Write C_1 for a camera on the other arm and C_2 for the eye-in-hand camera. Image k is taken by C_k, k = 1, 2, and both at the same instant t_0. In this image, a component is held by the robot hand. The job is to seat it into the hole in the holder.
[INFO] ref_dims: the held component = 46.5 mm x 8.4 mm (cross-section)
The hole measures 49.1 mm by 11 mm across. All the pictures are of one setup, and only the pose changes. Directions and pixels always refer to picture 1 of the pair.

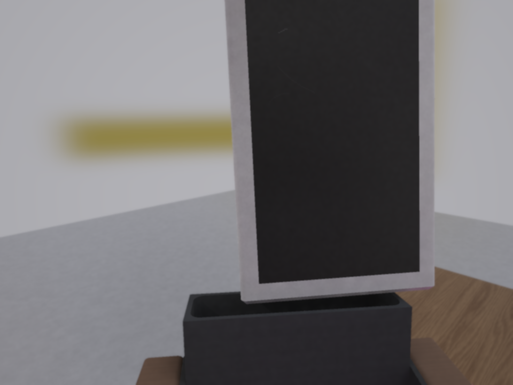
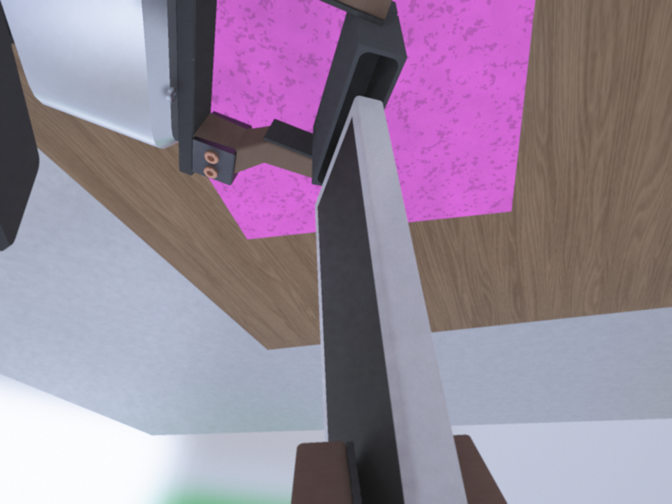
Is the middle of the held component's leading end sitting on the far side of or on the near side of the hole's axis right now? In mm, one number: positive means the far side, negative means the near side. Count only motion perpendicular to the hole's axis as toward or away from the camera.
3.3

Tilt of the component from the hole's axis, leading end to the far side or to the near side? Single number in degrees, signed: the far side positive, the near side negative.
-2

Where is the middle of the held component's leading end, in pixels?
x=335, y=291

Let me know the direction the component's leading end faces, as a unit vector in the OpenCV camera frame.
[0.05, 0.99, 0.09]

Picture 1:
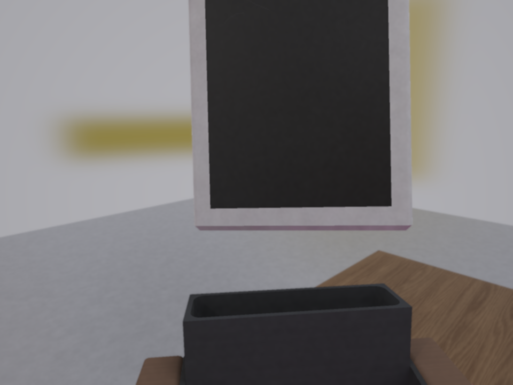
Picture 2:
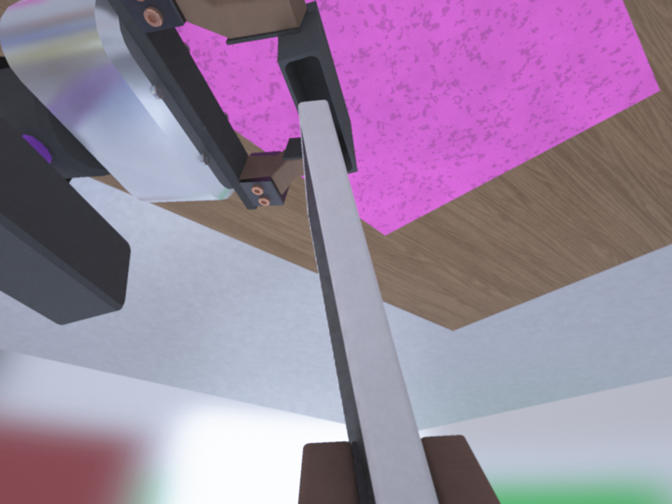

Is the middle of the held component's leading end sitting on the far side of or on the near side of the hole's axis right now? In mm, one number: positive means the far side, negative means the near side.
-3.1

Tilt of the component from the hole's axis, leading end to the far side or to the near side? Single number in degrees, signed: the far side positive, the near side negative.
-6

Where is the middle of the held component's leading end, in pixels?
x=298, y=228

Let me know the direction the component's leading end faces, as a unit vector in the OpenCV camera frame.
[0.02, 1.00, 0.02]

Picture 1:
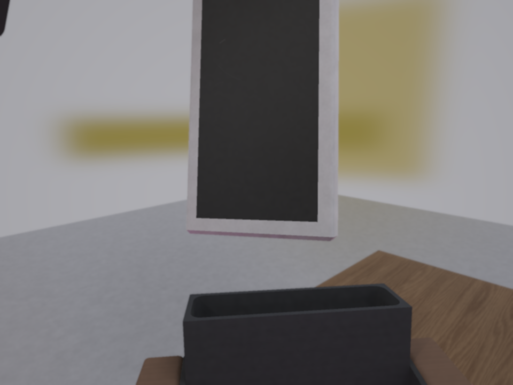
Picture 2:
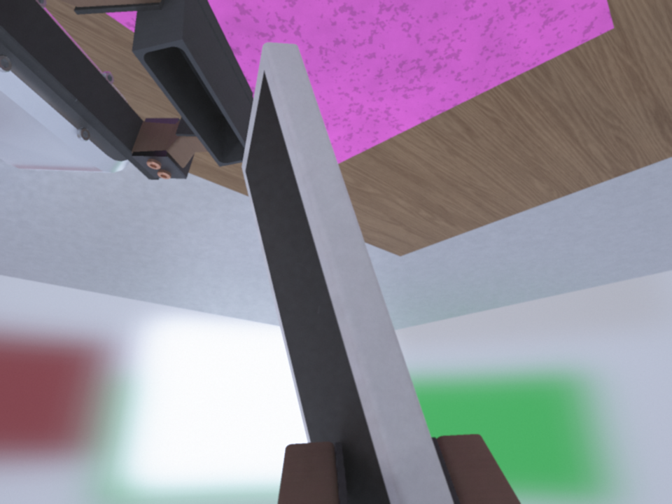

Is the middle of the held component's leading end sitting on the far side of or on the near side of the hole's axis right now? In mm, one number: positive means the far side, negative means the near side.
19.9

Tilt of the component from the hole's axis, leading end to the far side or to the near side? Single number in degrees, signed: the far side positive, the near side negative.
-10

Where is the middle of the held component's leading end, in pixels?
x=257, y=236

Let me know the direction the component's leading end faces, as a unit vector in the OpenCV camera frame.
[-0.02, 1.00, -0.05]

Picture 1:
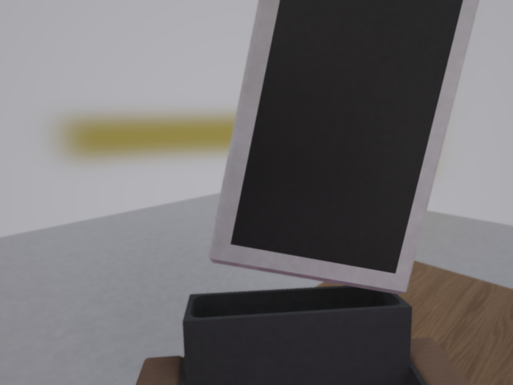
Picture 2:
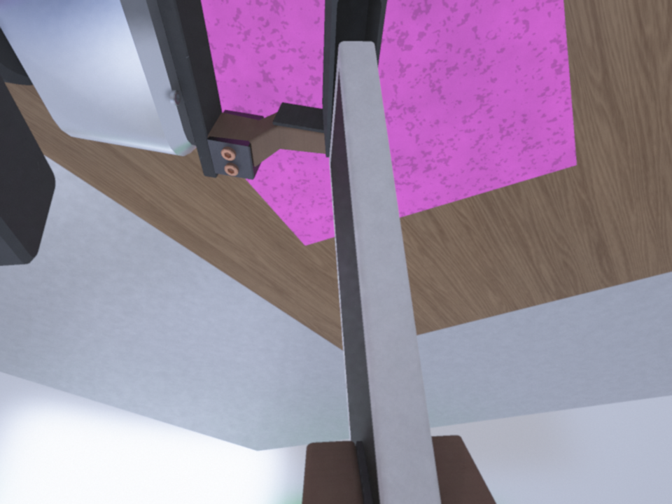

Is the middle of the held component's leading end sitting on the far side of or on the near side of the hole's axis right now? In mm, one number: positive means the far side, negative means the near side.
-1.1

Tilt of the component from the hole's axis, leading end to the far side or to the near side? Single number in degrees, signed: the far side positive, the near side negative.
-4

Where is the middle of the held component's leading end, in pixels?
x=305, y=274

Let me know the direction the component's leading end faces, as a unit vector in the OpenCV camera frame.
[-0.20, 0.98, 0.08]

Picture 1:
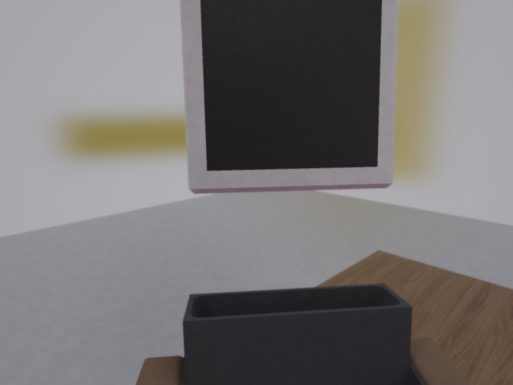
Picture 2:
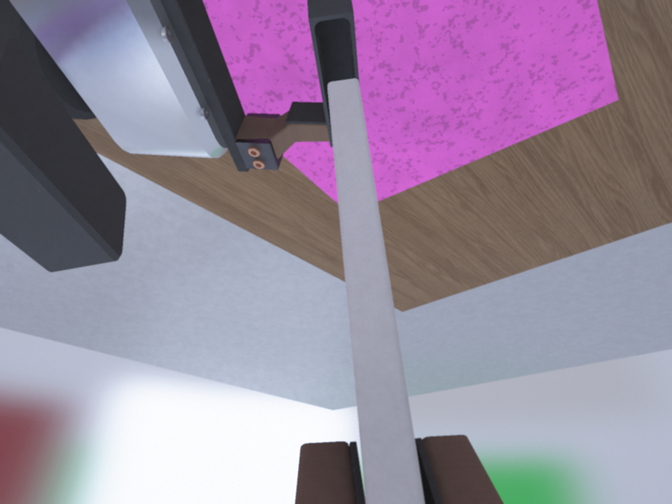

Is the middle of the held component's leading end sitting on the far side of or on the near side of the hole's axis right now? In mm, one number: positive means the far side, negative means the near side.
1.0

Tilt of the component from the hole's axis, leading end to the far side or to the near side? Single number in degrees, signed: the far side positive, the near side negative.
0

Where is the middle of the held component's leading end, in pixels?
x=290, y=189

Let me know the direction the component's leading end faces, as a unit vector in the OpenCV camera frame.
[0.02, 0.99, 0.12]

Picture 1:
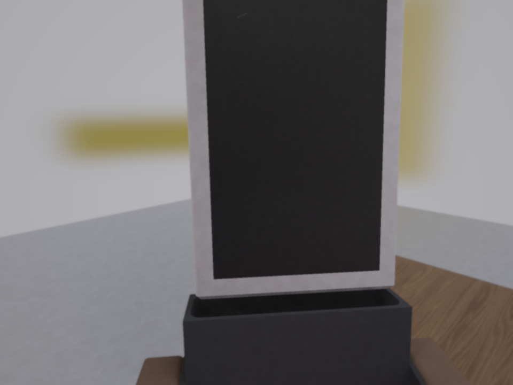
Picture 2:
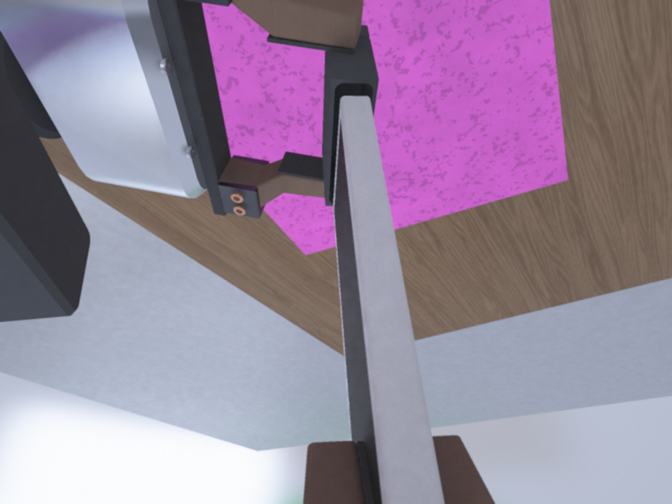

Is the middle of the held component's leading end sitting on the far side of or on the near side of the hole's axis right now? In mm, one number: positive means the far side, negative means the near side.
0.0

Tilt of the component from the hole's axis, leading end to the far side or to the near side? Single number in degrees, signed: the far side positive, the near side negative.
0

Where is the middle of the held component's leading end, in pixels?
x=294, y=288

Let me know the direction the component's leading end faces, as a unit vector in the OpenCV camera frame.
[0.02, 0.99, 0.12]
